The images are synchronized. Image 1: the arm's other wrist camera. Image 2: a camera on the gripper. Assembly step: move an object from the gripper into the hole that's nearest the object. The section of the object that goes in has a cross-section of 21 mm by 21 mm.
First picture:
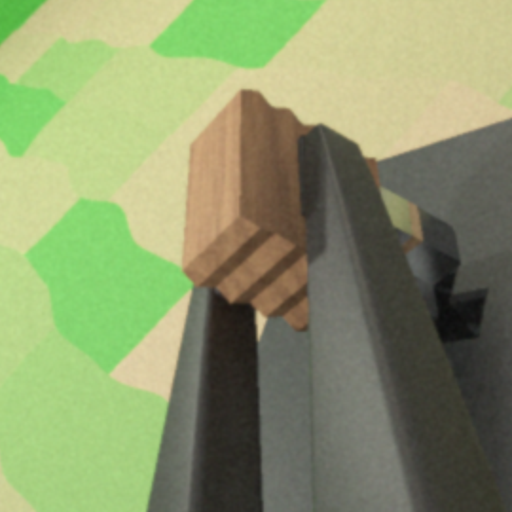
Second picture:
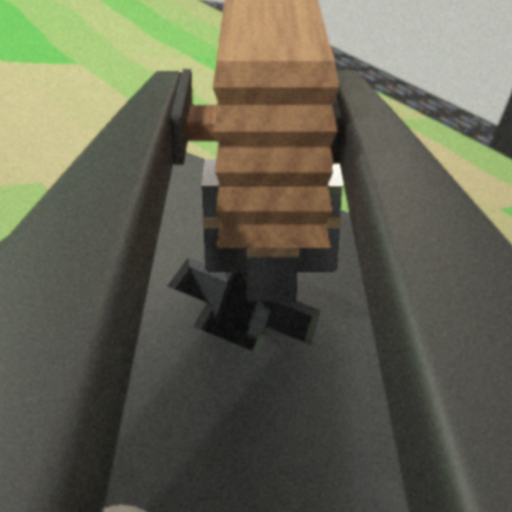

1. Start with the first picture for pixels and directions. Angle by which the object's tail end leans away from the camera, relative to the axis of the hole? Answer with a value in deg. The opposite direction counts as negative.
0
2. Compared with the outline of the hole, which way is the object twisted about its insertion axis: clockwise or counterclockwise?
It's twisted counterclockwise.
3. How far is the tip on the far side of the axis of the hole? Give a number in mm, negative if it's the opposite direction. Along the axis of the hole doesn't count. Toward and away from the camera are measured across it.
2
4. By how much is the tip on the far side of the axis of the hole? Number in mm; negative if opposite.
2
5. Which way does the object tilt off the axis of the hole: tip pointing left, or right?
right
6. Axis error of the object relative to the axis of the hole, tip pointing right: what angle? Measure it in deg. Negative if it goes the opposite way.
18
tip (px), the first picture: (415, 279)
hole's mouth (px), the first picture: (420, 323)
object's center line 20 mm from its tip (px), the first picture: (321, 232)
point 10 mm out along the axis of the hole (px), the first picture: (388, 287)
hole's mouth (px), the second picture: (245, 298)
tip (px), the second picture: (270, 258)
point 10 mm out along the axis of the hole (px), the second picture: (263, 244)
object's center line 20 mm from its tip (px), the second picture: (271, 152)
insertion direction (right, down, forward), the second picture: [-0.28, 0.92, 0.27]
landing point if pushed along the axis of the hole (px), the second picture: (260, 288)
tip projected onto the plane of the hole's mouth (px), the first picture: (433, 301)
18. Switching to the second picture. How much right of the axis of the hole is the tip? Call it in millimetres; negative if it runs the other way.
2
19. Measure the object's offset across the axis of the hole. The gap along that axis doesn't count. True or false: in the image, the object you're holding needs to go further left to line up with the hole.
True
